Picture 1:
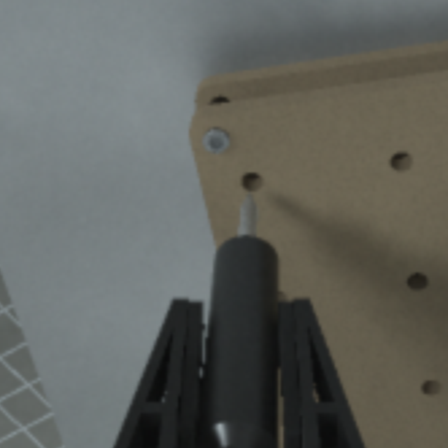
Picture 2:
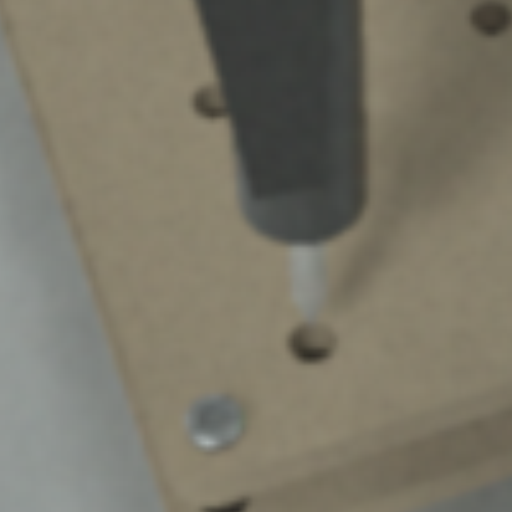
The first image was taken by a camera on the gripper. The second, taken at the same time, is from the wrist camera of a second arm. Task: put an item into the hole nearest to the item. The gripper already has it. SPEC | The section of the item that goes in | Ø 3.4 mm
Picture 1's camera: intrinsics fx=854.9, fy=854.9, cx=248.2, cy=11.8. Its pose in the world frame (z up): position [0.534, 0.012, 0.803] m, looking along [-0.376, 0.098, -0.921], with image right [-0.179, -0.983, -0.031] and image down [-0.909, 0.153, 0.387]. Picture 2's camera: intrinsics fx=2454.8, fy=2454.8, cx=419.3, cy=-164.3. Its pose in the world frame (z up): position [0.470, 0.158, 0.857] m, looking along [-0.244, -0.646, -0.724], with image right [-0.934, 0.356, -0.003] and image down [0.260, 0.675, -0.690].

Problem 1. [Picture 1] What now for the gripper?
It's lined up and straight, so slide it straight in.
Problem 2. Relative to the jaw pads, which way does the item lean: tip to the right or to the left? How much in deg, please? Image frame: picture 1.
2° right
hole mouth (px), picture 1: [252, 182]
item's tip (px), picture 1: [249, 193]
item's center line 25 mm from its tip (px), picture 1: [245, 275]
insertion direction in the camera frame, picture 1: [0.03, -0.39, 0.92]
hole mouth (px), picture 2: [312, 342]
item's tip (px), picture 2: [311, 322]
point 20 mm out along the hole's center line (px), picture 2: [304, 223]
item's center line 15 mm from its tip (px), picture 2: [305, 231]
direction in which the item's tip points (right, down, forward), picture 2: [0.01, 0.69, 0.72]
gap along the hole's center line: 4 mm
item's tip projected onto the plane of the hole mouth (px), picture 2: [313, 345]
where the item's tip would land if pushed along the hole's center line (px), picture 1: [250, 182]
